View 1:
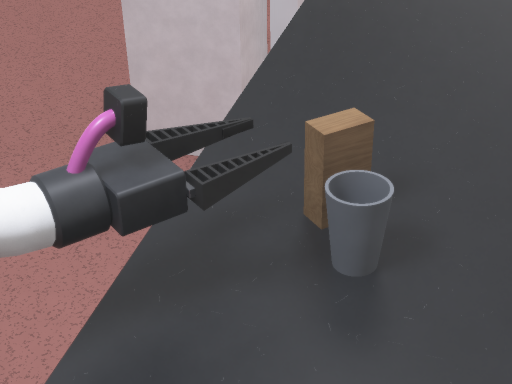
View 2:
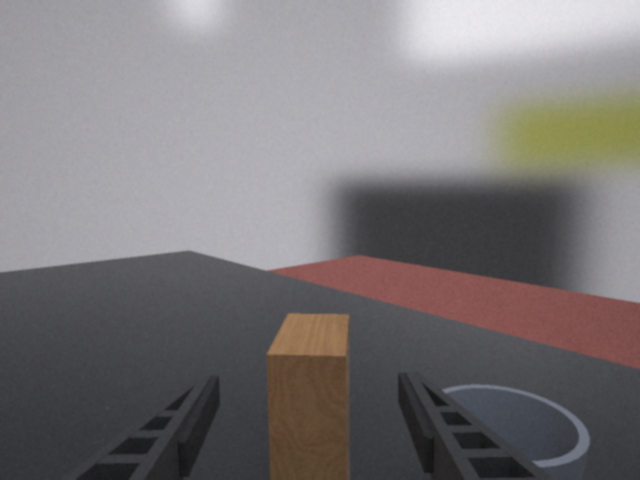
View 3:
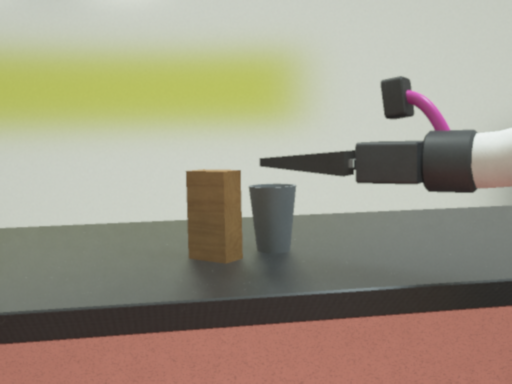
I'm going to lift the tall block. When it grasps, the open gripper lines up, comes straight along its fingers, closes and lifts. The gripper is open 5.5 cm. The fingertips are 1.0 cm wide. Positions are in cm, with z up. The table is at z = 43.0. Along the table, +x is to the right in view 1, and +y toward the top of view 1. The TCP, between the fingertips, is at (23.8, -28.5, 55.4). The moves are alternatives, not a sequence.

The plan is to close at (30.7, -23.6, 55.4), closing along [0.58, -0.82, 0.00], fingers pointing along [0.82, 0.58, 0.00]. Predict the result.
The fingers miss it, and close on air.

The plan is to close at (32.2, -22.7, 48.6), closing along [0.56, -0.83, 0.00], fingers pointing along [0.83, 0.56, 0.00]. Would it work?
Yes

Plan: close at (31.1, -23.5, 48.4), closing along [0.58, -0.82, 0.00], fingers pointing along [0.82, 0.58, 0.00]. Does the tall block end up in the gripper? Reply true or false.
true
